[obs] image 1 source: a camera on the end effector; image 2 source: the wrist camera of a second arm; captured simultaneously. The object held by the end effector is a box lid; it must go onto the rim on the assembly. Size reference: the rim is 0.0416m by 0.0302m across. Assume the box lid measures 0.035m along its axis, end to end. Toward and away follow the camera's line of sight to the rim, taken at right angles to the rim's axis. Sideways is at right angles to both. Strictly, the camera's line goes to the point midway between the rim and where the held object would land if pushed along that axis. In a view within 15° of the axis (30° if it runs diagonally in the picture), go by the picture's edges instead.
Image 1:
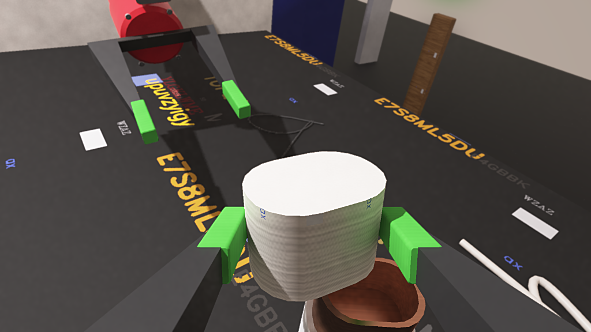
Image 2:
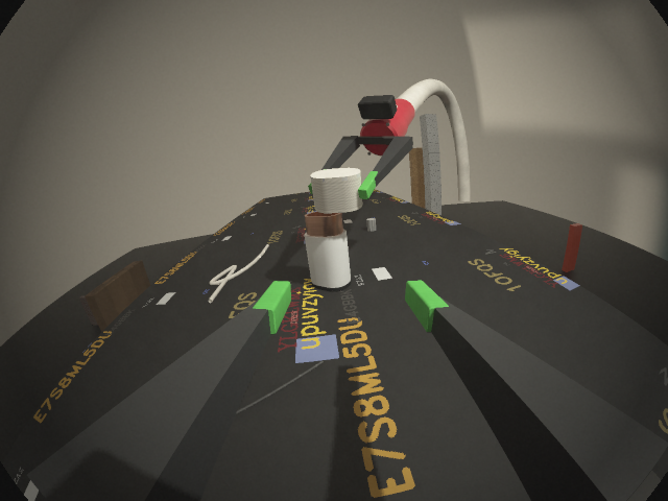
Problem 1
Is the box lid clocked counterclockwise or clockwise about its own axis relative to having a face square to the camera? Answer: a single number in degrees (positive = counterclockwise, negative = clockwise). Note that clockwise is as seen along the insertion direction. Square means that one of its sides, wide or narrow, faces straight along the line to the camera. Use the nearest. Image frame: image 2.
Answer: -6.0
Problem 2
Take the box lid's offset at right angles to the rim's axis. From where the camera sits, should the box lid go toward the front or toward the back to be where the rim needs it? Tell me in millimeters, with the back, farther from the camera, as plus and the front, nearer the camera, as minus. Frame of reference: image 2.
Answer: +18.1 mm
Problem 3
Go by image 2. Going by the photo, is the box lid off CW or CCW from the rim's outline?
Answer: It's off 25.1° CCW.
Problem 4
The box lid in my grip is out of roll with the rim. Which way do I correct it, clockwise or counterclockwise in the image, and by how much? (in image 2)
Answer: Clockwise, by 25.1°.
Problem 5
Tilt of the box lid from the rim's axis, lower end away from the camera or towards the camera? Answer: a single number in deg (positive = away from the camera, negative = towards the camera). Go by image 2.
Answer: 11.7
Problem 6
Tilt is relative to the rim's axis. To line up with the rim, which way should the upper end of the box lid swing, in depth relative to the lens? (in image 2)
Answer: Away from the lens
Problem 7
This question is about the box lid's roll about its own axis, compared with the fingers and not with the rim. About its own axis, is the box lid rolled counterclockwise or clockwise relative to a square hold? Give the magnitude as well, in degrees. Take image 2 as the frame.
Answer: 25.1° counterclockwise
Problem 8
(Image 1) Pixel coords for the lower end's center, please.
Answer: (312, 256)
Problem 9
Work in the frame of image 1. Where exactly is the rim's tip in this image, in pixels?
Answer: (371, 288)
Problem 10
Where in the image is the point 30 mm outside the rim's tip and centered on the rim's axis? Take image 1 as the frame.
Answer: (393, 238)
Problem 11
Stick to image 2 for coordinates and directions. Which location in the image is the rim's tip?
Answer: (322, 213)
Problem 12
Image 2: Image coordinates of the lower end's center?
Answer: (338, 205)
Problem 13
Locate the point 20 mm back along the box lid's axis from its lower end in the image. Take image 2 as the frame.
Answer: (336, 187)
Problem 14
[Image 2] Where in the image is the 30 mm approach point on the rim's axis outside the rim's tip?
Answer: (319, 186)
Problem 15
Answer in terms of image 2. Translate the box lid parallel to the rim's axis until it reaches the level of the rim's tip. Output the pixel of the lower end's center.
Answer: (339, 215)
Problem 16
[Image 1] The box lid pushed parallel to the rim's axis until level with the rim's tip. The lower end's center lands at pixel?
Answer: (309, 271)
